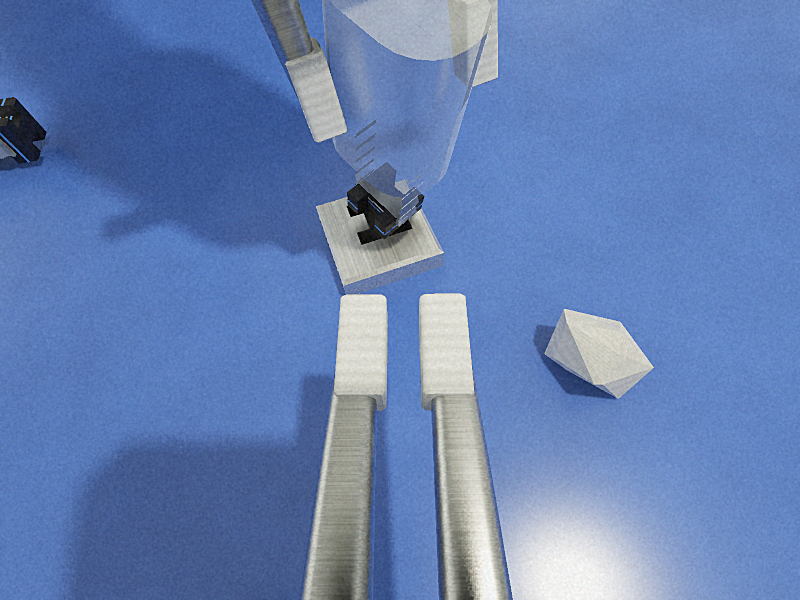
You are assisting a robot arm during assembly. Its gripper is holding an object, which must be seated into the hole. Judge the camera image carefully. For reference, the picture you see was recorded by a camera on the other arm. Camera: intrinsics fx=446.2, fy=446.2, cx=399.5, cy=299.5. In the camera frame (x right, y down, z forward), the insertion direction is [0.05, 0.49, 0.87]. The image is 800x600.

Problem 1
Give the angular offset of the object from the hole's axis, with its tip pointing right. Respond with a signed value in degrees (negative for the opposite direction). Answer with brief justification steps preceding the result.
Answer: Tip at [384, 208]
50 mm back along its center line: [395, 105]
If it were straight, that would be at [369, 84]
The difference has a component of 22.1 px right
At about 3.75 px/mm, that's 22.1 / 3.75 = 5.9 mm
Its tail end leans asin(5.9 / 50) = 7° that way, so its tip points left
Final answer: -7
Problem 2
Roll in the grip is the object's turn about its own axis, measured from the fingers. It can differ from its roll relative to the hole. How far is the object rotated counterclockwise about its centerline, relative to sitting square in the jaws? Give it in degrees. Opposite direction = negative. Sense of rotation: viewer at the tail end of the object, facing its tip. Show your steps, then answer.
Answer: Across its tip, its midline runs from [367, 192] to [401, 224]
Square in the fingers, that would run from [376, 188] to [393, 228]
So it's rolled about 24° counterclockwise
Final answer: 24
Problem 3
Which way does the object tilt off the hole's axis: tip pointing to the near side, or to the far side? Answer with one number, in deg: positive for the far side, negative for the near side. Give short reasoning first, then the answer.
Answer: Tip at [384, 208]
50 mm back along its center line: [395, 105]
If it were straight, that would be at [369, 84]
The difference has a component of 20.2 px to the near side
At about 2.43 px/mm, that's 20.2 / 2.43 = 8.3 mm
Its tail end leans asin(8.3 / 50) = 10° that way, so its tip points to the far side
Final answer: 10
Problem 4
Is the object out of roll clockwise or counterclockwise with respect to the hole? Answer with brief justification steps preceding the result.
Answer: Across its tip, its midline runs from [367, 192] to [401, 224]
Matched to the hole, that would run from [376, 188] to [392, 229]
So it's rolled about 25° counterclockwise
Final answer: Counterclockwise
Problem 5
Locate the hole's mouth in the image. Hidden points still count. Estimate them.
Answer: [378, 217]
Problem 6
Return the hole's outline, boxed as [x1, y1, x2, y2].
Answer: [349, 193, 409, 242]
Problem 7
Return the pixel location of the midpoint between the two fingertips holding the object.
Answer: [402, 102]
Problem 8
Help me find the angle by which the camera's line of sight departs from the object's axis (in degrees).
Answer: 32
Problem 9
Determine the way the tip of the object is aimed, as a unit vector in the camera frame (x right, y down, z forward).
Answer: [-0.09, 0.35, 0.93]
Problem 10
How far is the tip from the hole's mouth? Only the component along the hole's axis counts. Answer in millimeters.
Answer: 5.3 mm
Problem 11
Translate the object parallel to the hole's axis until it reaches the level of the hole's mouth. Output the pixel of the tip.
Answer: [385, 217]
